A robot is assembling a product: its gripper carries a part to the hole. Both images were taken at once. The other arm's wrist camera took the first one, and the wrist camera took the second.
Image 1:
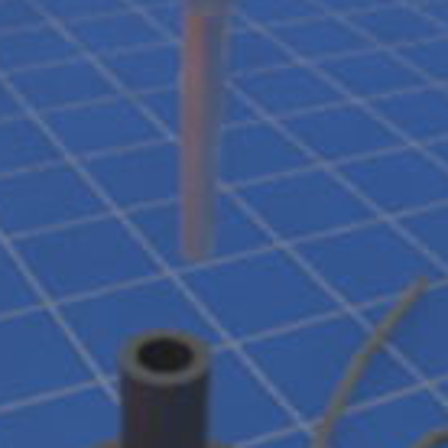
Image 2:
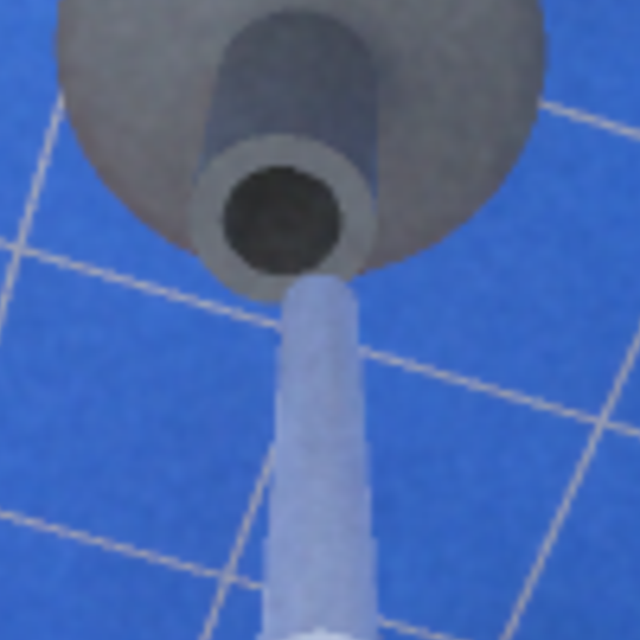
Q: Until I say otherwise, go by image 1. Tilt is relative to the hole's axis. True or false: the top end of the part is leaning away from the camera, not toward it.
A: False

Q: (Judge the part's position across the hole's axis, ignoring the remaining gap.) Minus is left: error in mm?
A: 5 mm
